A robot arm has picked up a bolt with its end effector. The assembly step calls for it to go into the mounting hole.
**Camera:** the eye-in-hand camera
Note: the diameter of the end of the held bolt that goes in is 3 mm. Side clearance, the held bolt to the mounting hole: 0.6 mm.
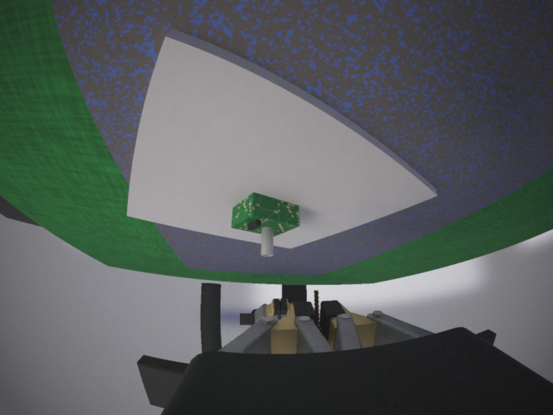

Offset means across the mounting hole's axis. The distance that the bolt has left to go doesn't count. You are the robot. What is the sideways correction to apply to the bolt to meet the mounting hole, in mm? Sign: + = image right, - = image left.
-25.3 mm
